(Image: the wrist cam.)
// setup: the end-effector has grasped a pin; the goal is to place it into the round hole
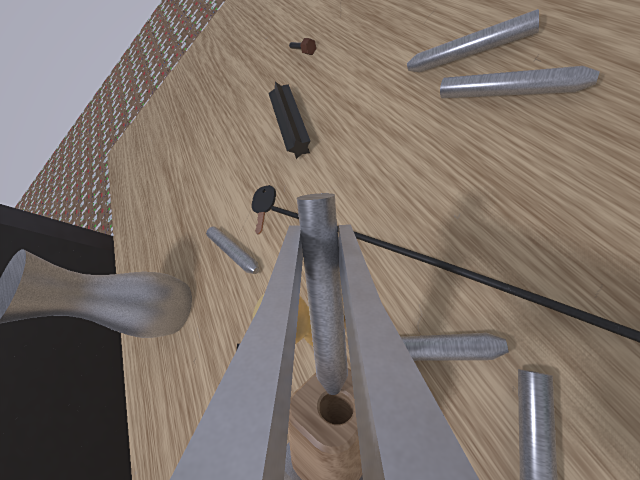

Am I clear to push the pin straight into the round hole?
Not yet. Swing the pin's rear end 5 deg right and 9 deg towards the camera, pivoting on its leading end. Move the pin 1 mm right and 7 mm towards the camera. Then push it straight in.
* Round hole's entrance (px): (336, 405)
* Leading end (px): (333, 389)
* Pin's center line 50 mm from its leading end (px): (323, 282)
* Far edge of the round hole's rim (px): (336, 390)
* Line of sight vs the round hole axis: 34 deg
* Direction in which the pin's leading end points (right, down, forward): [0.09, 0.95, 0.29]
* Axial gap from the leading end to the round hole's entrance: 1 mm
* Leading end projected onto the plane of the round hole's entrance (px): (333, 390)
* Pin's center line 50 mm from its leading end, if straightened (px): (334, 293)
